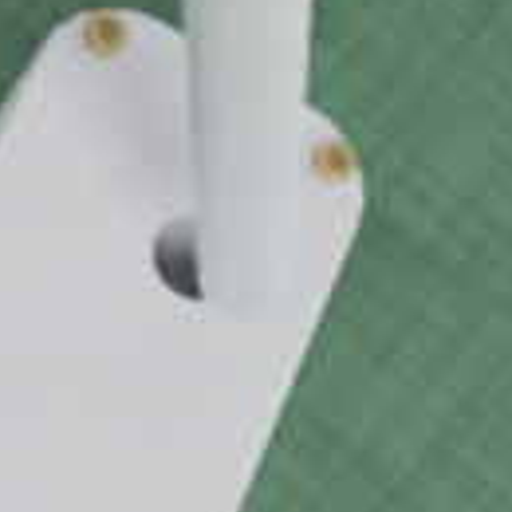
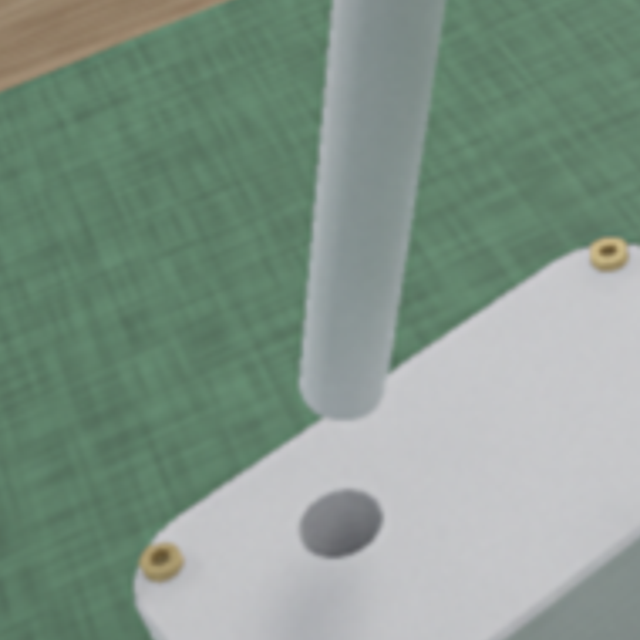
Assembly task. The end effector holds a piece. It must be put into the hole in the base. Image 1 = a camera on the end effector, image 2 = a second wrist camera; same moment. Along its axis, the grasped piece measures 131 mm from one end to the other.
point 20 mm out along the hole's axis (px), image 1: (260, 196)
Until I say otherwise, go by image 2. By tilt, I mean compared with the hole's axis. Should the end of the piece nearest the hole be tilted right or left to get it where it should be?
right
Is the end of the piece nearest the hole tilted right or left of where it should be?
left
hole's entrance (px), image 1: (195, 257)
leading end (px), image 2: (342, 384)
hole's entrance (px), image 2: (340, 523)
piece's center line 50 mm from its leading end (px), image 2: (378, 87)
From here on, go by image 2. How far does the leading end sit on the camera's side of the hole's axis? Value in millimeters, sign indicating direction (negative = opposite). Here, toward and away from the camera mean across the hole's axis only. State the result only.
-5
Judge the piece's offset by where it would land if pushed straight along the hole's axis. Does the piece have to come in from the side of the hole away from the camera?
Yes
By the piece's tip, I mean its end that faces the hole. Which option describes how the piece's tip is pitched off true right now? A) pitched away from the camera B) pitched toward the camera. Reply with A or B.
A
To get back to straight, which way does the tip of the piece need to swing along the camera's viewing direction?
Toward the camera
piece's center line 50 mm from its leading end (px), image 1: (246, 65)
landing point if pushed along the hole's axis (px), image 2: (374, 477)
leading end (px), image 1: (245, 276)
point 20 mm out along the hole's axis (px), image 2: (298, 405)
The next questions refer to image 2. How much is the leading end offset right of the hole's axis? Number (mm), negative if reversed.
5
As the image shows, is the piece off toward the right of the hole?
Yes
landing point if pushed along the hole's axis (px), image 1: (193, 320)
